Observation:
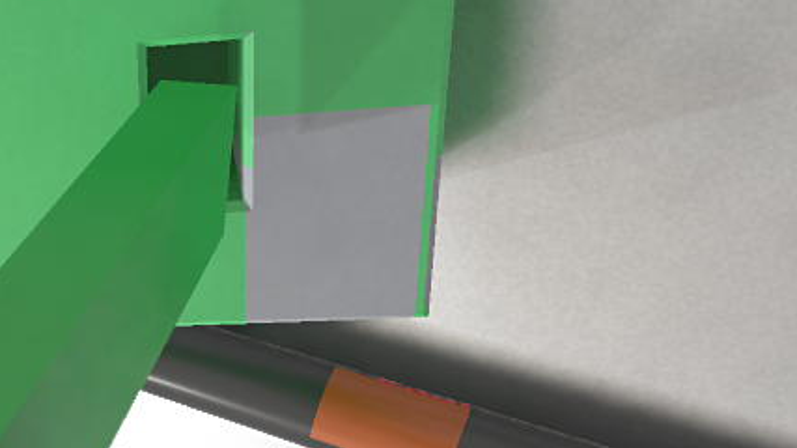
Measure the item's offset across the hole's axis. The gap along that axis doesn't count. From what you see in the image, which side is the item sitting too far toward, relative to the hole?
The left
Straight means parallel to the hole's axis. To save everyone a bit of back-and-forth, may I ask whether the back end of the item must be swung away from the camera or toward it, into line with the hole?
Away
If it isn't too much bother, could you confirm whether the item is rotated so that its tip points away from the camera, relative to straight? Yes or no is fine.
Yes
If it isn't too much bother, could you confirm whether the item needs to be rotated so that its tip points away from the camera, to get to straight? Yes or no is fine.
No
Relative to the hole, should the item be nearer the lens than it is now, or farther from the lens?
Nearer
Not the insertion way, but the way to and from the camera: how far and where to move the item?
1.0 mm closer to the camera
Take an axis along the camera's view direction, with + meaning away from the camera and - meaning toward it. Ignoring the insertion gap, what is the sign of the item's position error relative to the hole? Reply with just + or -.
+
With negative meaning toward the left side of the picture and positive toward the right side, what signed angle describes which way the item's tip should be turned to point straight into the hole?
-15°
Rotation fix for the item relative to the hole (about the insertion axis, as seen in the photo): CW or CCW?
CCW
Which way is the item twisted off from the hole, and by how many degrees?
Clockwise, 5°
